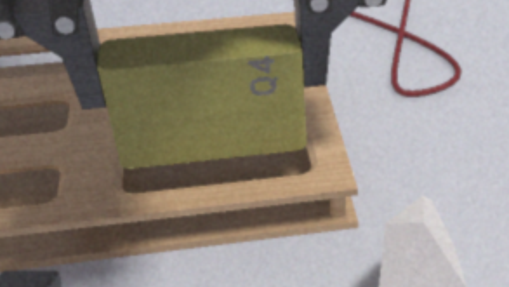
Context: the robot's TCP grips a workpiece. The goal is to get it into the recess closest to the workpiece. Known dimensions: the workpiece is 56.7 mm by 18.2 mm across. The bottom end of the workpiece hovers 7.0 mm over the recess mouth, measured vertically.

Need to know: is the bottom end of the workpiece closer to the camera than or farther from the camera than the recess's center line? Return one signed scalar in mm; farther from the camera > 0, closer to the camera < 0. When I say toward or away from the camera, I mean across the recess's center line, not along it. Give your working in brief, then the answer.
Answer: Leading end at (213, 143), recess at (216, 161)
Gap along the axis ≈ 7.0 mm
Pushed straight in, it lands at (216, 161)
Its miss has a component of 0.0 px closer to the camera
Scale that way ≈ 1.82 px/mm
Offset = 0.0 / 1.82 = 0.0 mm
Answer: 0.0

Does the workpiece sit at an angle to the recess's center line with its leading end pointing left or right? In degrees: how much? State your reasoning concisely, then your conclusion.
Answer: Leading end at (213, 143)
30 mm back along its center line: (201, 56)
If it were straight, that would be at (201, 56)
The difference has a component of 0.0 px left
At about 3.53 px/mm, that's 0.0 / 3.53 = 0.0 mm
Its tail end leans asin(0.0 / 30) = 0° that way
Answer: 0 degrees

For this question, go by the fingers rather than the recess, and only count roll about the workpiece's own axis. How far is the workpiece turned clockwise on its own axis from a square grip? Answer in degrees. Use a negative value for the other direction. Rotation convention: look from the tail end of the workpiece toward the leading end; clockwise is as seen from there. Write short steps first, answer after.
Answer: Across its leading end, its midline runs from (120, 153) to (304, 133)
Square in the fingers, that would run from (120, 153) to (304, 133)
So it's rolled about 0°
Answer: 0
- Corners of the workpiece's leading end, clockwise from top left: (121, 136), (300, 118), (308, 149), (119, 170)
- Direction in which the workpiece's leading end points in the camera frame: [0.00, 0.76, 0.65]
